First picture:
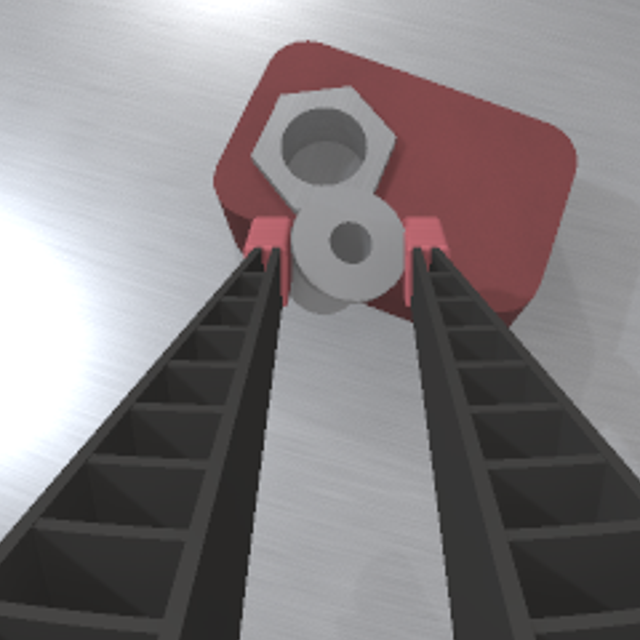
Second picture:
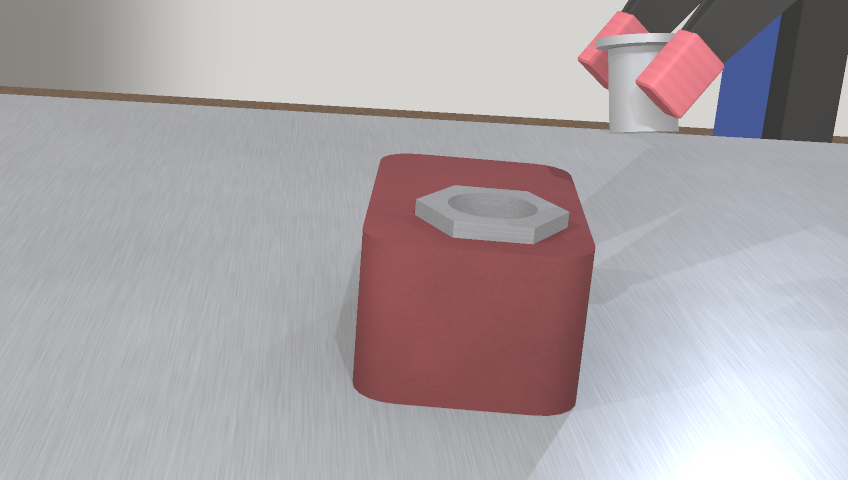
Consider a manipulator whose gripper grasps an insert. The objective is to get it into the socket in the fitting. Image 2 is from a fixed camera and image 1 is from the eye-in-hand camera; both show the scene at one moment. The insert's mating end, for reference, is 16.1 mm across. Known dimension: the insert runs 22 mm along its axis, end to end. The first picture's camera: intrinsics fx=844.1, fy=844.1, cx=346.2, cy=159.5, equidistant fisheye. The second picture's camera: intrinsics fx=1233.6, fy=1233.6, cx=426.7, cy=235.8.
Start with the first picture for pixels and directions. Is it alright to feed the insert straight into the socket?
Not yet. Swing the insert's upper end 15.3° left, pivoting on its lower end. Shift the insert 2.4 mm right and 37.1 mm to the far side. Then guide it straight in.
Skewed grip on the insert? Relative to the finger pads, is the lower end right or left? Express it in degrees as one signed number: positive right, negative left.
-15.4
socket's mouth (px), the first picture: [323, 145]
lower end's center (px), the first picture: [322, 276]
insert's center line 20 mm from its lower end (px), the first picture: [348, 246]
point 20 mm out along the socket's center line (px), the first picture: [321, 106]
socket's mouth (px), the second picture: [492, 205]
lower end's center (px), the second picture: [643, 132]
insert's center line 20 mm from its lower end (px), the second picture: [642, 46]
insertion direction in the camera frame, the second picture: [-0.08, 0.95, 0.30]
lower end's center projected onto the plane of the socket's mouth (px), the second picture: [634, 201]
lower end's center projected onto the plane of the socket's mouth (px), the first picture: [324, 297]
